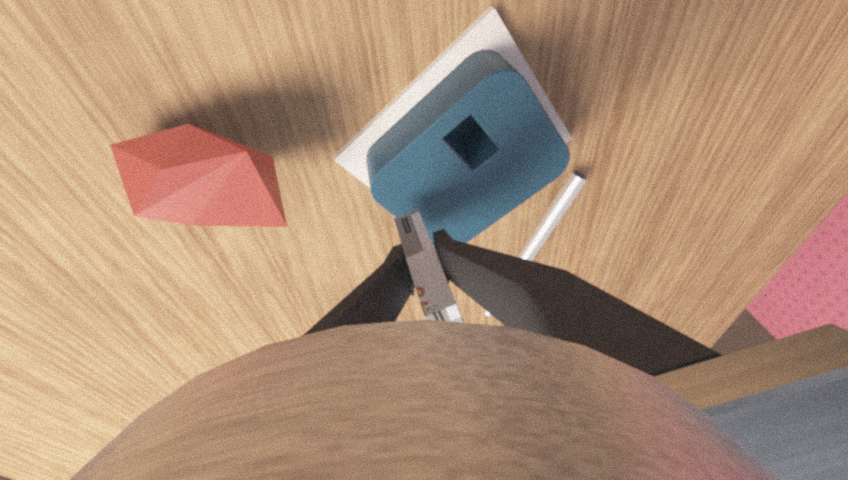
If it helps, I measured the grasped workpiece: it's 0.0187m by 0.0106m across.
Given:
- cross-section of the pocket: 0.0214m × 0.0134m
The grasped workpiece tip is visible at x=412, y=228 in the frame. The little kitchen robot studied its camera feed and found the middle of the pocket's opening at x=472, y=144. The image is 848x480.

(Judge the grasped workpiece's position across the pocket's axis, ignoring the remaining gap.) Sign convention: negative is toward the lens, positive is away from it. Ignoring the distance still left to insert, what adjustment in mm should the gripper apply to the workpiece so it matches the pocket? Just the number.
-21.0

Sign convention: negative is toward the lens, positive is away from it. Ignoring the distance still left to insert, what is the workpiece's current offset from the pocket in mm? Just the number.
21.0

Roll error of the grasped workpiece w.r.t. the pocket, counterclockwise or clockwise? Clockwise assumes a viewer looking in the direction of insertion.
Clockwise

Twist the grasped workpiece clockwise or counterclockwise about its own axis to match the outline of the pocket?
Counterclockwise

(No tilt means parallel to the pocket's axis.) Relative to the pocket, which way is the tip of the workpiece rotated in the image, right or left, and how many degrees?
Left, 4 degrees

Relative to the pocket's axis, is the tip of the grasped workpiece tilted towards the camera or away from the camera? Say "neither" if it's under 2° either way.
neither

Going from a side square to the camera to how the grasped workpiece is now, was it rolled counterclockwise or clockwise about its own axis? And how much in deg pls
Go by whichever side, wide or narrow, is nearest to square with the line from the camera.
Counterclockwise, 3°
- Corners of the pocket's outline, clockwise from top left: x=443, y=138, x=471, y=115, x=500, y=150, x=474, y=171
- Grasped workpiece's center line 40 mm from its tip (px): x=438, y=299
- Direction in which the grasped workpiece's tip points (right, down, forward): [-0.25, -0.64, 0.73]
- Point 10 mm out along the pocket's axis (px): x=480, y=158
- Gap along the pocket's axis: 9.6 mm
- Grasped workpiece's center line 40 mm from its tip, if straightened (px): x=432, y=303
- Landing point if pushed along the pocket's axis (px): x=408, y=214
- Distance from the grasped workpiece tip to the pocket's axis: 41.1 mm
